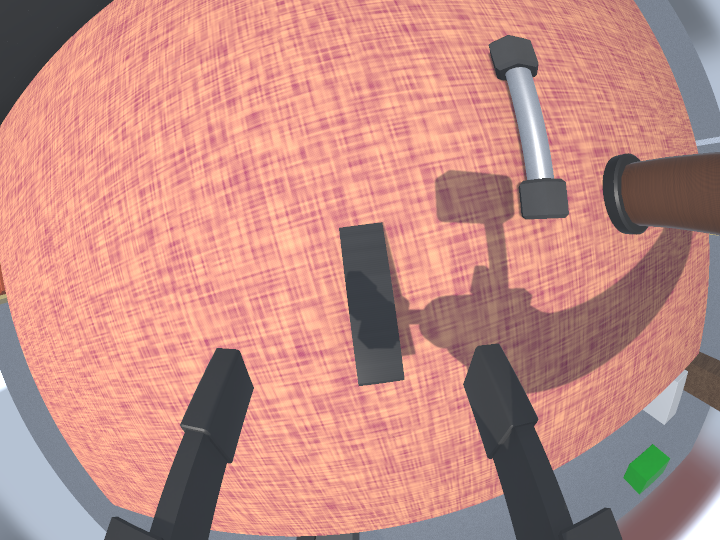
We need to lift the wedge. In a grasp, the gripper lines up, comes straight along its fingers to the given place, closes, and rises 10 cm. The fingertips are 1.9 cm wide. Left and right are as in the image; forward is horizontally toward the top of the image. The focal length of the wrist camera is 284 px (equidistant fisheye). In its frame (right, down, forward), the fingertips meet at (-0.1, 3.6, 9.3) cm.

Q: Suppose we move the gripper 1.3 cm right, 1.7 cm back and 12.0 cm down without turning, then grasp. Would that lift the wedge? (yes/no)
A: yes

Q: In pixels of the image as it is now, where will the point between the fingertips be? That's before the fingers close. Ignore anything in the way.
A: (374, 317)

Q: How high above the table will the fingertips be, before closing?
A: 1.1 cm

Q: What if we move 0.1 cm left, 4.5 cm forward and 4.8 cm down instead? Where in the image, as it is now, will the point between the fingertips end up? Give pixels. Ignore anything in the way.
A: (355, 236)

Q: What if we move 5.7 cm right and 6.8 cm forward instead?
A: (520, 179)

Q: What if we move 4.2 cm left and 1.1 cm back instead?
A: (246, 394)

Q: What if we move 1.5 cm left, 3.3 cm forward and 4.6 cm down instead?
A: (325, 263)

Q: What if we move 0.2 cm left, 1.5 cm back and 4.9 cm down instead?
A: (354, 354)

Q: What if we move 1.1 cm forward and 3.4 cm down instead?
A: (357, 314)

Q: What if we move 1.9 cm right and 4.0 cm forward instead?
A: (417, 258)
